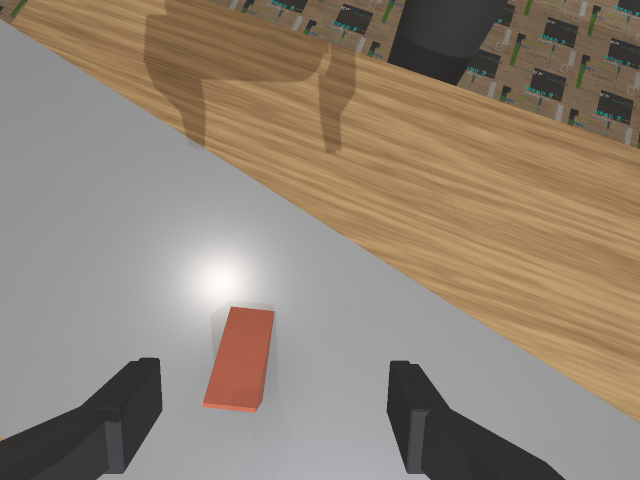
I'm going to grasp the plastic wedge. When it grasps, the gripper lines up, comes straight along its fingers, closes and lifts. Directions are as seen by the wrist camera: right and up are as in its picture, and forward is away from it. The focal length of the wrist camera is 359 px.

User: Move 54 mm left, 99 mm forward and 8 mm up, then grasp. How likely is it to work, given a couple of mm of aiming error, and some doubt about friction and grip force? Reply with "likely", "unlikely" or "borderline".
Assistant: unlikely
